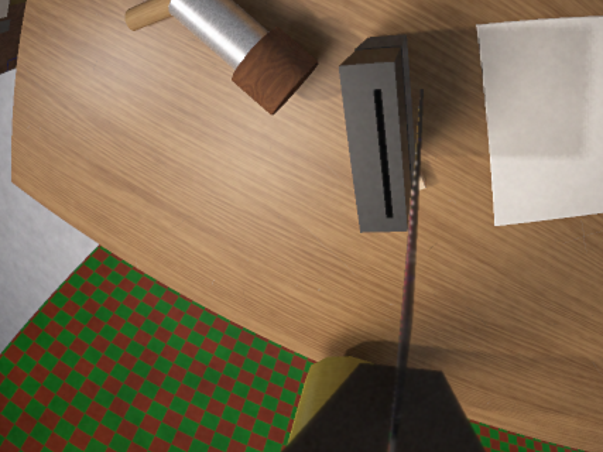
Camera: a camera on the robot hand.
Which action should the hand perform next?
Tilt the grasped card's rear end 3° closer to the camera, pivoting on its leading end. Roll it 8° counterclockwise, as seen from its rear end. Move the grasped card 11.5 mm left and 12.6 mm farther from the camera. Then guide it straight in.
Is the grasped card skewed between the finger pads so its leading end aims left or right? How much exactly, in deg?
1° left
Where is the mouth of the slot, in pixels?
[383, 157]
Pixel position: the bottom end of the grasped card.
[414, 172]
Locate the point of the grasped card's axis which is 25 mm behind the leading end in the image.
[411, 217]
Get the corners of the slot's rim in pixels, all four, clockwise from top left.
[373, 89], [381, 88], [393, 218], [386, 218]
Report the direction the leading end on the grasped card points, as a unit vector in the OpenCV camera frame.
[0.07, -0.51, 0.86]
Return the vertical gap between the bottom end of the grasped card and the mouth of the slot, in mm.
36.5
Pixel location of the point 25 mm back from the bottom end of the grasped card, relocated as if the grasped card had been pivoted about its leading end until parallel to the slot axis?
[411, 213]
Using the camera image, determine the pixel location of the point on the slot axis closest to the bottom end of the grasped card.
[373, 201]
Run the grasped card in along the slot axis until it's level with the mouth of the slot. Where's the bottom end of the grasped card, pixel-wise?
[417, 133]
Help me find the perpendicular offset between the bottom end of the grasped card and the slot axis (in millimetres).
17.1
